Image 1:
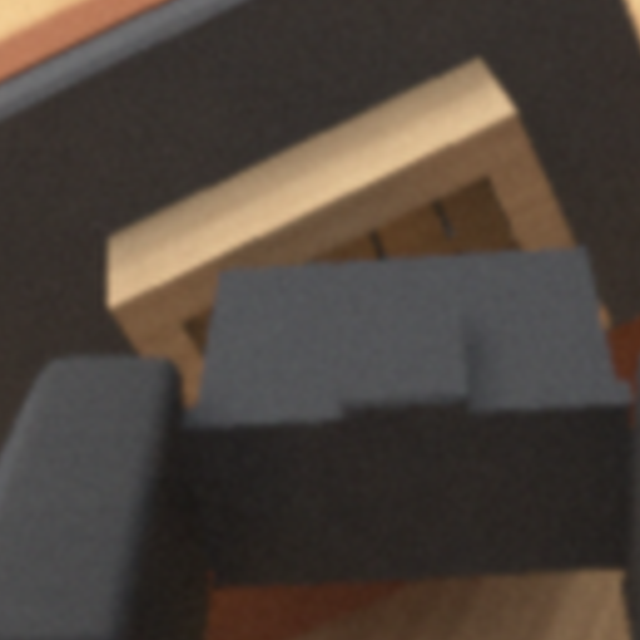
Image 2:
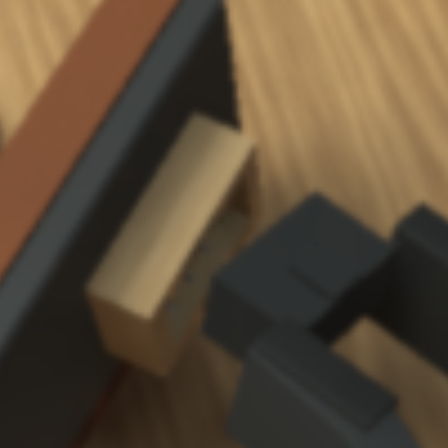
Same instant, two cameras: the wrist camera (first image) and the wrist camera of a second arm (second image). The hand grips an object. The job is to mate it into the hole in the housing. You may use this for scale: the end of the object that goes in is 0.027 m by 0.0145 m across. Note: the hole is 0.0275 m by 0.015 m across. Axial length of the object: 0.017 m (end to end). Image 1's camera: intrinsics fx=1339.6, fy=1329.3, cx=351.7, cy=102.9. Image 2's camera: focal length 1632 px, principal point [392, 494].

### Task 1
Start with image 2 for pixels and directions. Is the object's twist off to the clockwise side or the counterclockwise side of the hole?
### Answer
clockwise
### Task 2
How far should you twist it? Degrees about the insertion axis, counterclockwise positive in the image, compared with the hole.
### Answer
+19
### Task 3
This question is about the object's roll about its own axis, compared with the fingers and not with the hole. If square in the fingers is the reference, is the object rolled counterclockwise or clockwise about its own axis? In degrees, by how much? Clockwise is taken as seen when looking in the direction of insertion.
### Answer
3 degrees counterclockwise
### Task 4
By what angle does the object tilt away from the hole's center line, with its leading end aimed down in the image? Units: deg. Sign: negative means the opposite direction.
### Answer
-11
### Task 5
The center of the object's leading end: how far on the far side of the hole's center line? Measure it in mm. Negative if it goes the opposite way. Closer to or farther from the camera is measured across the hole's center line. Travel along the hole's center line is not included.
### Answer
-1.1
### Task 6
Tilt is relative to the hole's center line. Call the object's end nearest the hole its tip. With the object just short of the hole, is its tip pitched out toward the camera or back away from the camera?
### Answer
Back away from the camera
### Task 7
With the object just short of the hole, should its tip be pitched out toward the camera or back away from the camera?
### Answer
Out toward the camera
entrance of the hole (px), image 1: [370, 317]
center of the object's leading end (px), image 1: [408, 332]
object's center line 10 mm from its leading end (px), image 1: [410, 423]
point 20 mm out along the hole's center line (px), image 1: [421, 473]
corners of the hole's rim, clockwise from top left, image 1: [179, 322], [487, 174], [551, 311], [260, 450]
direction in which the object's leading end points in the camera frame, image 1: [0.02, -0.49, 0.87]
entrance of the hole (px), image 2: [209, 261]
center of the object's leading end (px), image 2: [257, 260]
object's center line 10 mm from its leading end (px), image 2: [304, 294]
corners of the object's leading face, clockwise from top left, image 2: [211, 273], [315, 188], [299, 247], [198, 332]
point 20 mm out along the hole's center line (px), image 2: [317, 310]
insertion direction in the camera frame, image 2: [-0.90, -0.42, 0.13]
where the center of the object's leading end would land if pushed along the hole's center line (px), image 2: [216, 241]
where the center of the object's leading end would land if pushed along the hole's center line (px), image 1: [389, 281]
